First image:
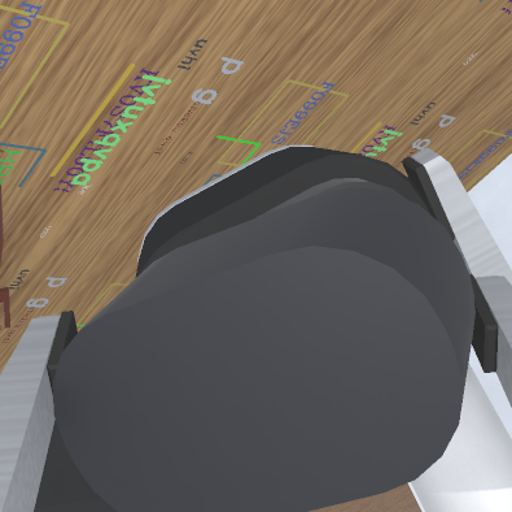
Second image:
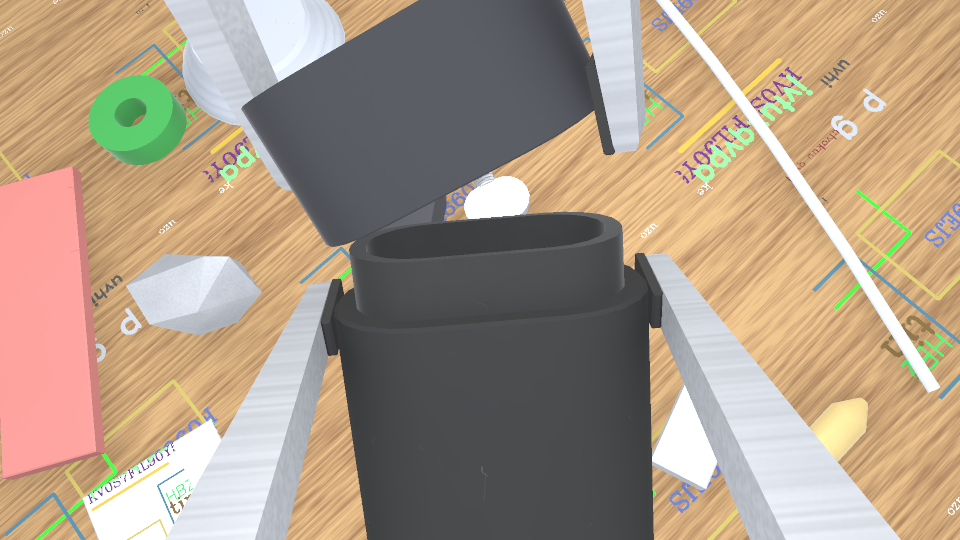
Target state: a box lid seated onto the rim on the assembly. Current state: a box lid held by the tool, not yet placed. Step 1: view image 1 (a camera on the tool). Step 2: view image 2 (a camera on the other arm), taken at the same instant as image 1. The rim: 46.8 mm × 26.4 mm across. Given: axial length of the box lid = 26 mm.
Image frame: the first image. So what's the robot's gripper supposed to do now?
Tilt the box lid's rear end 20° to the right and 11° toward the top of the picture, pivoting on its leading end. Twist it 4° anticlockwise, as seen from its rear end. Shift the box lid 2.3 mm to the right and 1.2 mm toward the top of the picture. Then guide it straight on.
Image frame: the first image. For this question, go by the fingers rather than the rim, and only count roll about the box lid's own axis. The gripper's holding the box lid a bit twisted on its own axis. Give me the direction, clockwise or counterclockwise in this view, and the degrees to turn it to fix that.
Clockwise, 20°
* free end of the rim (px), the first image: x=297, y=298
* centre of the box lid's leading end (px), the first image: x=292, y=321
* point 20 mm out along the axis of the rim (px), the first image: x=317, y=324
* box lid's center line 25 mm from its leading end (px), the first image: x=245, y=400
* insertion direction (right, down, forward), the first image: [-0.09, -0.15, 0.98]
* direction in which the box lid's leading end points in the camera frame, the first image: [0.27, -0.34, 0.90]
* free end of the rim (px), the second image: x=485, y=234
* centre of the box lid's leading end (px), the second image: x=464, y=167
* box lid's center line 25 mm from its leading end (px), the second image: x=388, y=31
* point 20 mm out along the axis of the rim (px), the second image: x=475, y=117
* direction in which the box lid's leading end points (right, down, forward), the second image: [0.48, 0.84, 0.26]
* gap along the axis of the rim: 11.9 mm
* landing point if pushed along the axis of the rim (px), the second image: x=470, y=236
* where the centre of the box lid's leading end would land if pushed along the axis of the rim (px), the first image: x=282, y=306
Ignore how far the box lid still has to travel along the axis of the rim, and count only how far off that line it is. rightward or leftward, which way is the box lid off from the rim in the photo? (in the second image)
leftward
